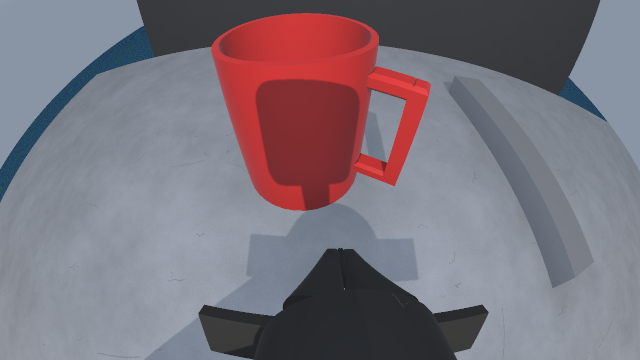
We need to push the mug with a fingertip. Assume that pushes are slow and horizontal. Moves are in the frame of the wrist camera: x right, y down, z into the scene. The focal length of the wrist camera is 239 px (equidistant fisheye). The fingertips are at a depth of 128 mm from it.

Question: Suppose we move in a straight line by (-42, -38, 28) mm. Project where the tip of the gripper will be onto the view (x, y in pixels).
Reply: (273, 185)

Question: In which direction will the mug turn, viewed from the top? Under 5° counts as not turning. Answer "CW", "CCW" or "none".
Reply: CW

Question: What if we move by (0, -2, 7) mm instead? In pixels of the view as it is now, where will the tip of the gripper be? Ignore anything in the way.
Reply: (339, 246)
